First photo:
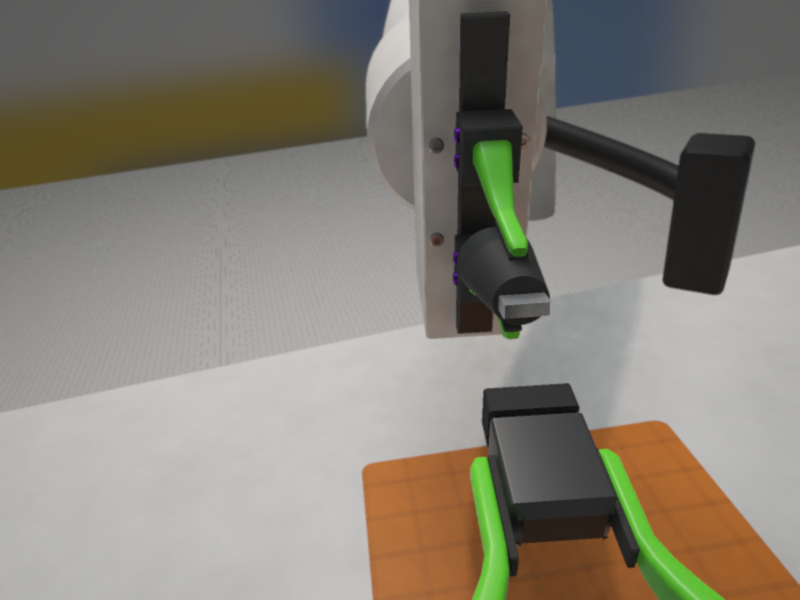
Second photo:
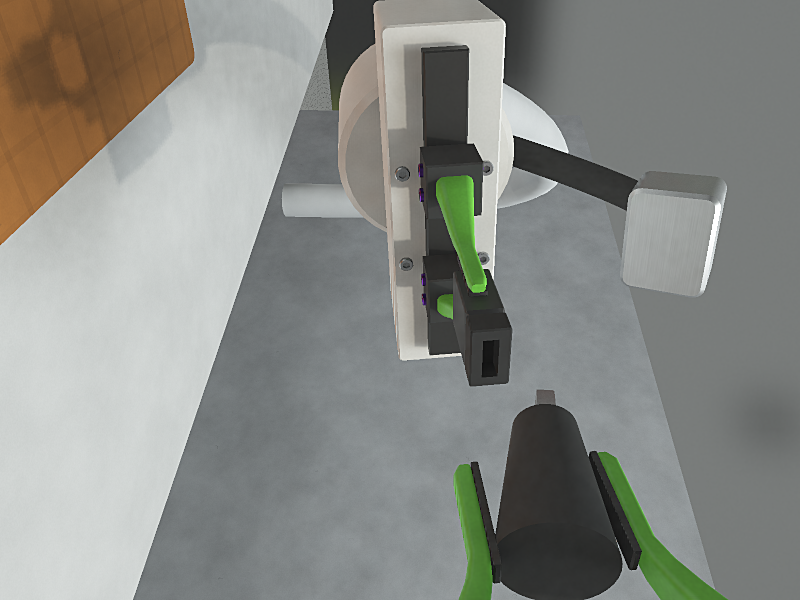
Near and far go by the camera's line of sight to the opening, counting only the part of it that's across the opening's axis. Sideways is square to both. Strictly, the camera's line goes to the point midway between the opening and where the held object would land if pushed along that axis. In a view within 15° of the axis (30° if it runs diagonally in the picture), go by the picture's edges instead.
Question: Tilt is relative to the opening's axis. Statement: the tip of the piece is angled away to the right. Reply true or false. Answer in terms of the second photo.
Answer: true
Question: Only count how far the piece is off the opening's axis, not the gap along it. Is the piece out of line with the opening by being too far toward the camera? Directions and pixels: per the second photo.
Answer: Yes
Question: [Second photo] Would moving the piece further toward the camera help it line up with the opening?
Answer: No
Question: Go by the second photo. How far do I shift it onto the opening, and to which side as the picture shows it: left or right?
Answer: 7.2 mm to the left
